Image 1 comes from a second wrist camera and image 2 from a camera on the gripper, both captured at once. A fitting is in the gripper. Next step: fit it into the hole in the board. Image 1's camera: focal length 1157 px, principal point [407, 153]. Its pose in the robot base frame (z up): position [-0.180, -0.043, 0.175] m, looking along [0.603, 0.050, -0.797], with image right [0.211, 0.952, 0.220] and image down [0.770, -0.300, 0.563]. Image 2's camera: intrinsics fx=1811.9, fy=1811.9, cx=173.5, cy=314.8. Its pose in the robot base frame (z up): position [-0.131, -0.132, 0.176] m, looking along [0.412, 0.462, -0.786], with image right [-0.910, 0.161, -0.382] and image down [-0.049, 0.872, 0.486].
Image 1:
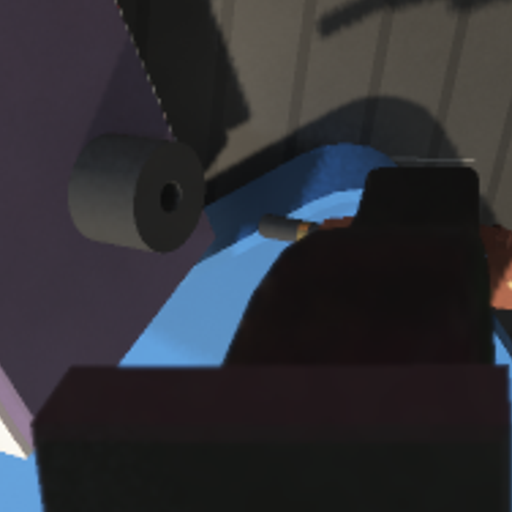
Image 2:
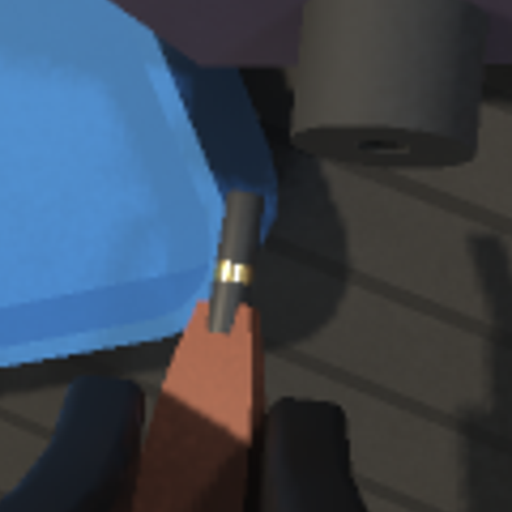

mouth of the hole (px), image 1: [170, 197]
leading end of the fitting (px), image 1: [263, 225]
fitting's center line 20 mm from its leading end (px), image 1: [376, 246]
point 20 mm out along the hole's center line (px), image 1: [287, 215]
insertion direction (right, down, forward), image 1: [-0.89, -0.11, 0.45]
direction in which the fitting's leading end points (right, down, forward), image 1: [-0.92, -0.14, 0.36]
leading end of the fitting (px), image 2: [246, 193]
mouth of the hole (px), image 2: [382, 147]
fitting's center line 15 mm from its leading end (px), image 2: [222, 344]
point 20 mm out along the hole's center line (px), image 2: [361, 376]
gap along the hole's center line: 1.4 mm
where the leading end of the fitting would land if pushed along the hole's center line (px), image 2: [248, 179]
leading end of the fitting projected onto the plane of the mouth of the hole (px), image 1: [256, 223]
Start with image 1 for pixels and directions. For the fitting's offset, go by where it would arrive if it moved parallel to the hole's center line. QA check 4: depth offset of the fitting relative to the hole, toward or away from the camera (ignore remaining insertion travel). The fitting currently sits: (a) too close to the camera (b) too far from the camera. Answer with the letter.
b
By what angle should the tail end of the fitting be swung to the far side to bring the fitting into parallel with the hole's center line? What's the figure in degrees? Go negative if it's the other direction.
-5
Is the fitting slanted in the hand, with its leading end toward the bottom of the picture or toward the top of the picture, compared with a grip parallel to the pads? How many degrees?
3 degrees up
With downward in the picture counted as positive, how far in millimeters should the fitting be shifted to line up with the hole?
-1.9 mm
